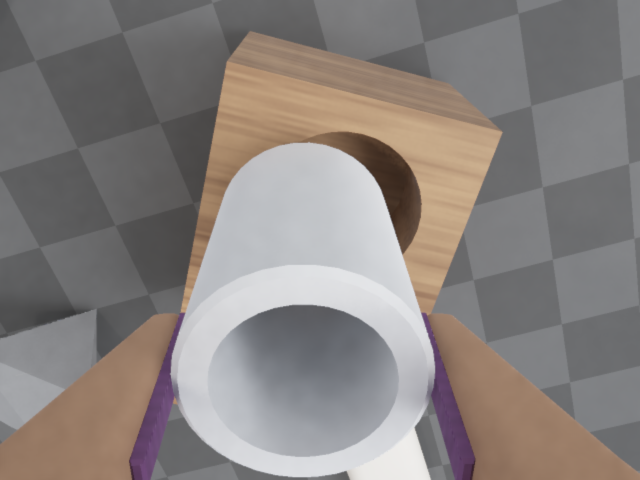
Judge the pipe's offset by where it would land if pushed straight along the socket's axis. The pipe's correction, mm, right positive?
7.6 mm
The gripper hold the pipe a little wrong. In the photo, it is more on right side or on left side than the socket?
Left side
